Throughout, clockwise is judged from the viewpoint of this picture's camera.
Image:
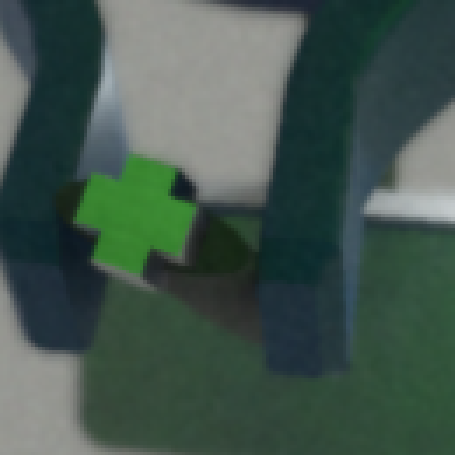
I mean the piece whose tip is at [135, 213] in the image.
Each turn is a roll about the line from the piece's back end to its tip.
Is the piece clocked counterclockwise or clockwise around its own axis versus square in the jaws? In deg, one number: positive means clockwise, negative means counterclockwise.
14
